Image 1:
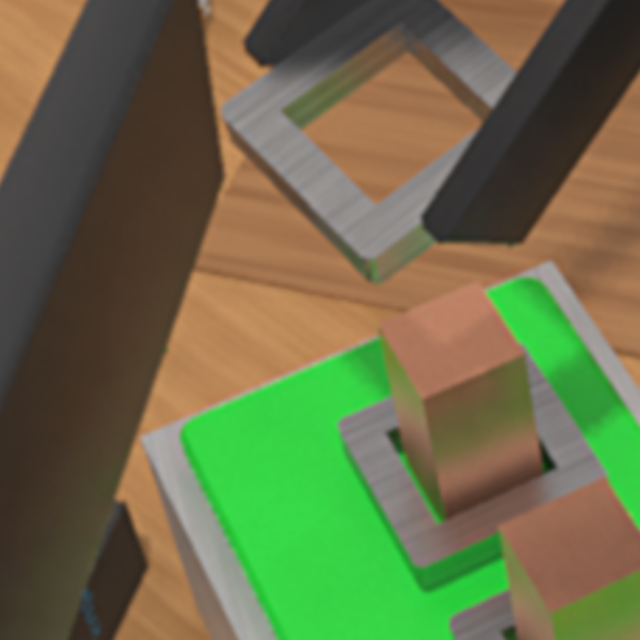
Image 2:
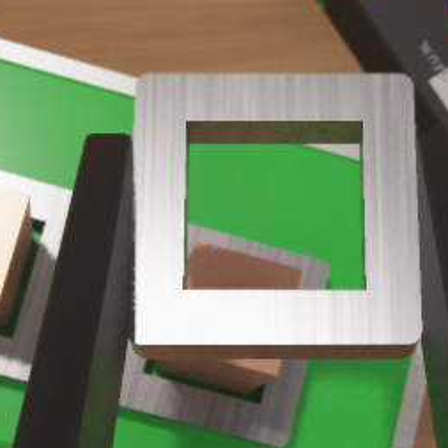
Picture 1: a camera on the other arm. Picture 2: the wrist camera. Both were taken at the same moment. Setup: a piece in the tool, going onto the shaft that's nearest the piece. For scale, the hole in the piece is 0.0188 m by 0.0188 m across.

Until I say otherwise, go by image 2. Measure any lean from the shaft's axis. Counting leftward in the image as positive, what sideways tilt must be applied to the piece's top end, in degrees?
-9°
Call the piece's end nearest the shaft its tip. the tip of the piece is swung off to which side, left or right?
right
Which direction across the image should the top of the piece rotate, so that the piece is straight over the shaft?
Right
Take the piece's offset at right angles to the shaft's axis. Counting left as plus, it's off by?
1.4 mm
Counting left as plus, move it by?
-1.4 mm
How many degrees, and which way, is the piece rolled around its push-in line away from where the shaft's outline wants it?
13° counterclockwise.
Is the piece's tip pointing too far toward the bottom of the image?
Yes
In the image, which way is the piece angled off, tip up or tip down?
Tip down
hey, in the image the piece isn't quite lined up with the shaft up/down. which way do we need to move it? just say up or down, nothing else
down
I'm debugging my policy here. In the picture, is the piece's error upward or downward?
Upward
